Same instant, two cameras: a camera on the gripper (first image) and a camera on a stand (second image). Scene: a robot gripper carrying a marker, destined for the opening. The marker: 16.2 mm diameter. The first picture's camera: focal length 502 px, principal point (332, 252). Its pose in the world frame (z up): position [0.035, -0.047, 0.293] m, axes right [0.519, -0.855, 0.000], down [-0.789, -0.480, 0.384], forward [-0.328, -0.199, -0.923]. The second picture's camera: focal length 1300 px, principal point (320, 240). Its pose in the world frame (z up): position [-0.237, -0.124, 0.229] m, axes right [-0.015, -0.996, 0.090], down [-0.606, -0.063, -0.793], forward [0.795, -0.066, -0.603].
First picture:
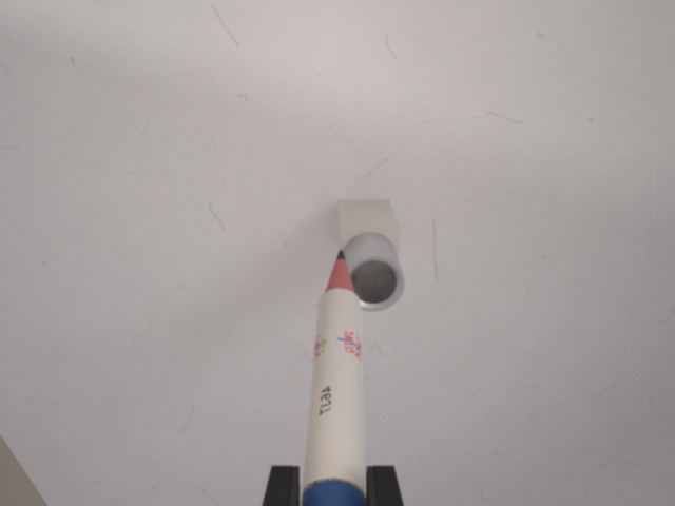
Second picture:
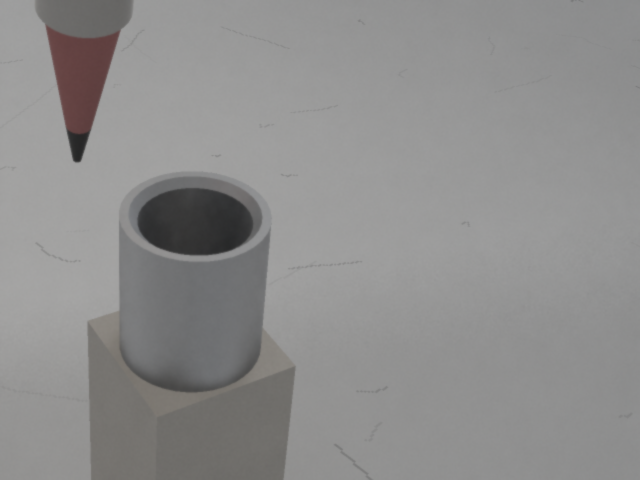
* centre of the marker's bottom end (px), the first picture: (341, 251)
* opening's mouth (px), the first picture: (373, 284)
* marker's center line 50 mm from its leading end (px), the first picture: (338, 330)
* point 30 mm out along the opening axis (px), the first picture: (379, 317)
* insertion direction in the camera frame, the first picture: [0.00, -0.38, 0.92]
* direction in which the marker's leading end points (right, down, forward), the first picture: [0.03, -0.56, 0.83]
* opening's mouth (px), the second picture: (195, 214)
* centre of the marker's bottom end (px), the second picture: (77, 159)
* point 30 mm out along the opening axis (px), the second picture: (201, 73)
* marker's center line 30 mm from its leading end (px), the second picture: (82, 35)
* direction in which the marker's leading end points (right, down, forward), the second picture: [-0.17, 0.66, 0.73]
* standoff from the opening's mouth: 5 mm
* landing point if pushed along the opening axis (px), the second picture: (77, 181)
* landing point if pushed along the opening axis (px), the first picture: (340, 247)
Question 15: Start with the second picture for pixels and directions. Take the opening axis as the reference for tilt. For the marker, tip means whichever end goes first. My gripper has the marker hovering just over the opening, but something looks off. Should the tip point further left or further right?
Further right.
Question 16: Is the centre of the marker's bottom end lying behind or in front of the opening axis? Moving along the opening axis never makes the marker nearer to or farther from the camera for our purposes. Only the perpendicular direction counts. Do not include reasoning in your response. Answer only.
behind
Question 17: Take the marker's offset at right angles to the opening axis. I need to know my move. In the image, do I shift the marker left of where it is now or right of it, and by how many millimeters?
Right of it, 22 mm
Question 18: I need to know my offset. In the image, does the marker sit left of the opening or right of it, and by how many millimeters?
Left of it, 22 mm
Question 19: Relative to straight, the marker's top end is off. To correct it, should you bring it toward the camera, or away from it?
away
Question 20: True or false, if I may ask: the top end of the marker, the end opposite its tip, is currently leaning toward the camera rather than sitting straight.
True
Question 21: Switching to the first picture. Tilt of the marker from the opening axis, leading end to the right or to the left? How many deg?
right, 3 degrees
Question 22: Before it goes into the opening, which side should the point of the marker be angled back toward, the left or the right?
It should be angled back toward the left.
